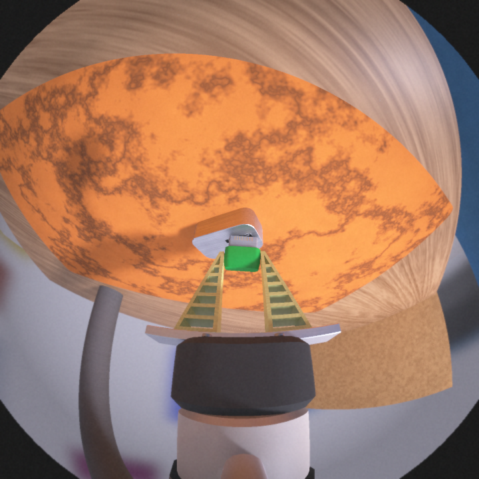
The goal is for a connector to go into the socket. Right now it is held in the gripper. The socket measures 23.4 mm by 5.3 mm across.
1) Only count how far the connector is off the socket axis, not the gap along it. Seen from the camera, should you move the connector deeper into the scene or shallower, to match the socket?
Deeper
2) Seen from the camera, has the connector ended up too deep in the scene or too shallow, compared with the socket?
Too shallow
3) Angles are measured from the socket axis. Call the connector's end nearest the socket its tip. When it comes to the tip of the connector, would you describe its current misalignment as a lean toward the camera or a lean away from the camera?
Toward
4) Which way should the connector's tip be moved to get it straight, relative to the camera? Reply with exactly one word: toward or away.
away
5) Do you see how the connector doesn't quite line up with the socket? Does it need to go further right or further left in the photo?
It needs to go further left.
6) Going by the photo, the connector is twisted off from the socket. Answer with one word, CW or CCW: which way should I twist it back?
CCW
